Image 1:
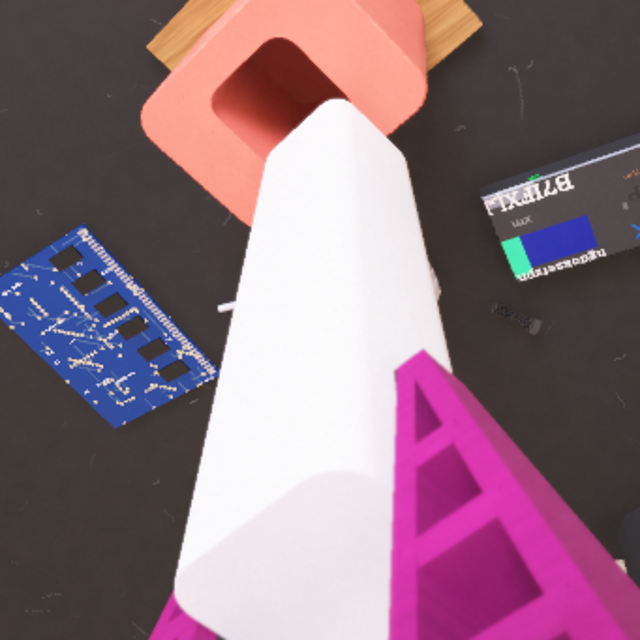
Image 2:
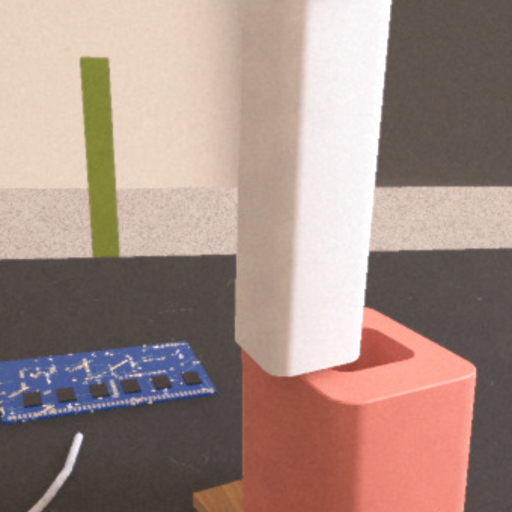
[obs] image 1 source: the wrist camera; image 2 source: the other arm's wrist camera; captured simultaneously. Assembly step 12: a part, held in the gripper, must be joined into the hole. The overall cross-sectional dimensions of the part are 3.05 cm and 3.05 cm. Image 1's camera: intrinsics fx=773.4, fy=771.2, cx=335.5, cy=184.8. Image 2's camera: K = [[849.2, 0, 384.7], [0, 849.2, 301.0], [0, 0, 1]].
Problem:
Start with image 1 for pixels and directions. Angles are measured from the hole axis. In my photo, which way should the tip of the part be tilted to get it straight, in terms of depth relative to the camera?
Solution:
Toward the camera
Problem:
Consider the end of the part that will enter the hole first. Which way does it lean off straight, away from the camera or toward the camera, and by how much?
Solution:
Away from the camera, 5°
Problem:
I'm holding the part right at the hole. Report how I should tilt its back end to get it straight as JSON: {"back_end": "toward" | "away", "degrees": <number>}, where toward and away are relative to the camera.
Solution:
{"back_end": "away", "degrees": 5}
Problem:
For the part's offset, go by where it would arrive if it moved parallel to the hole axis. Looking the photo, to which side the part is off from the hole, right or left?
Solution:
Right
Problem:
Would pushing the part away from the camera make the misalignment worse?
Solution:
Yes
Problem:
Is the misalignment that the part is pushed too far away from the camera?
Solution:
Yes
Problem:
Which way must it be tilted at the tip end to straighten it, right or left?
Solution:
right
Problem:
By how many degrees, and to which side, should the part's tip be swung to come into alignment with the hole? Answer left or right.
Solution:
4 degrees, right
